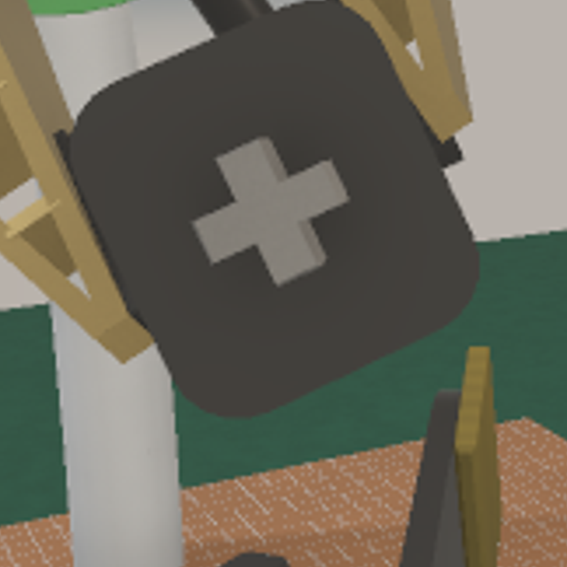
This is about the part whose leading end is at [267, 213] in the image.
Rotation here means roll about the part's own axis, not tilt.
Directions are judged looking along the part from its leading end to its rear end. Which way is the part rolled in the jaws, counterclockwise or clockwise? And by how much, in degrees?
Clockwise, 10°

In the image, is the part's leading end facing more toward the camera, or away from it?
Toward
